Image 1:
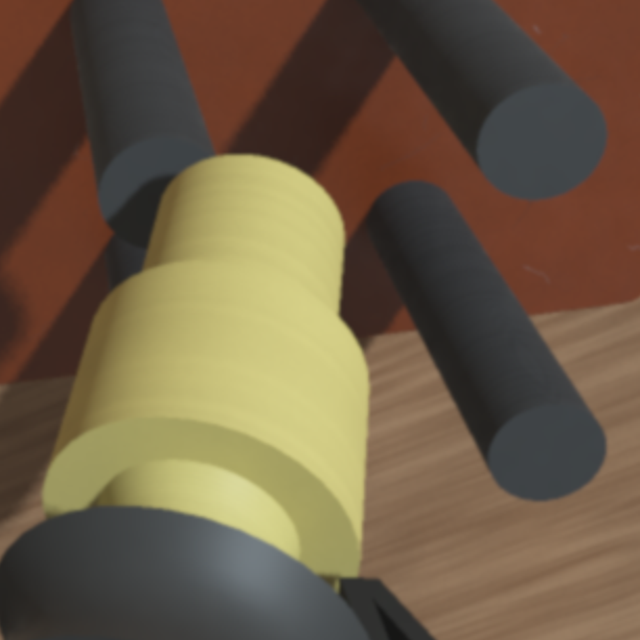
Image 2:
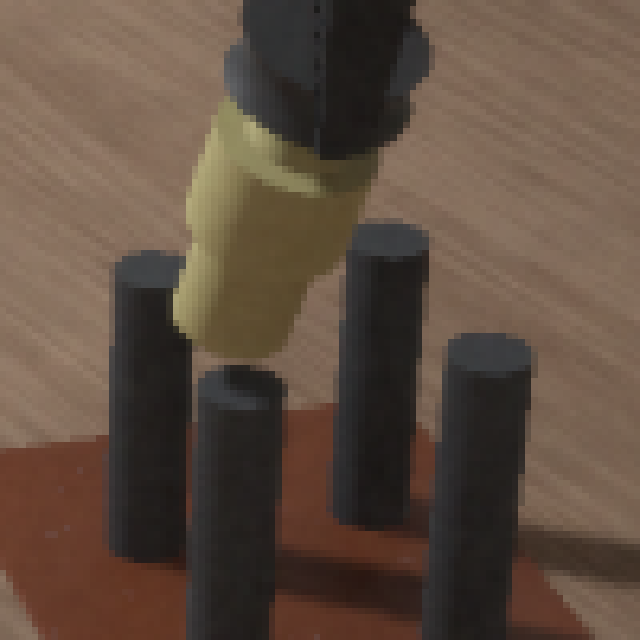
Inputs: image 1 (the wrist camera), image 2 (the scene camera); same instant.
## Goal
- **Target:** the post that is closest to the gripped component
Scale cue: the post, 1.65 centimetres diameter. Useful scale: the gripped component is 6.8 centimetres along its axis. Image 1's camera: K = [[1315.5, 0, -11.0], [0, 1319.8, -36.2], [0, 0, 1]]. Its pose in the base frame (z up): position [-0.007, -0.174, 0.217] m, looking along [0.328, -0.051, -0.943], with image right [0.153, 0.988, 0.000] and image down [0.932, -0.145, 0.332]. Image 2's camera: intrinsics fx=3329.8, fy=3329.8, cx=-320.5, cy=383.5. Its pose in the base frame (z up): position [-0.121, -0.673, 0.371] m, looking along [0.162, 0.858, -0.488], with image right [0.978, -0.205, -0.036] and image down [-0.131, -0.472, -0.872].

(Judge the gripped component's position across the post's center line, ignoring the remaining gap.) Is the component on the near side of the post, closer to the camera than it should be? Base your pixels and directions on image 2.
No
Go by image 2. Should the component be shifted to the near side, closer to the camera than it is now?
Yes
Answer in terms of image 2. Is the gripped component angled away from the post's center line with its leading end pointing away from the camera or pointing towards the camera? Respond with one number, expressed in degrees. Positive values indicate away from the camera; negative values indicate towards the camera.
14
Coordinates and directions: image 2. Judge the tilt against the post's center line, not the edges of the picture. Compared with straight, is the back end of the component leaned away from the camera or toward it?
Toward the camera
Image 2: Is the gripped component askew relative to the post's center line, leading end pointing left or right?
Left
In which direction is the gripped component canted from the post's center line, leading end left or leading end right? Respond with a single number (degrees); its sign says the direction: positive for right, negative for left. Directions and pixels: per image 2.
-13
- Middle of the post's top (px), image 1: [161, 195]
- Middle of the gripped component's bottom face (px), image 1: [249, 228]
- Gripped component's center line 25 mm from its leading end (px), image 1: [223, 377]
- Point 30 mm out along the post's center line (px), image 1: [196, 332]
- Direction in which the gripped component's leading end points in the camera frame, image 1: [0.28, -0.47, 0.83]
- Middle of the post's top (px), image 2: [241, 386]
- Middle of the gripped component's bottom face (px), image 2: [230, 319]
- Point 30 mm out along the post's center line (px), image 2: [249, 241]
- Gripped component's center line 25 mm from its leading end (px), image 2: [267, 220]
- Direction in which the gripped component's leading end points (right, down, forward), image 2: [-0.15, 0.70, 0.70]
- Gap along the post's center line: 9.0 mm
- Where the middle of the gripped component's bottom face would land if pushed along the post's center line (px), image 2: [228, 361]
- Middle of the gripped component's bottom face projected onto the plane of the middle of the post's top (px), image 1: [236, 191]
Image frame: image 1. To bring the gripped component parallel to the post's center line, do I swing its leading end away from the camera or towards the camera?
Away
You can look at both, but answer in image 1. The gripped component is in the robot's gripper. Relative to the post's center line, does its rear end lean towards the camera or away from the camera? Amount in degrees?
5 degrees away
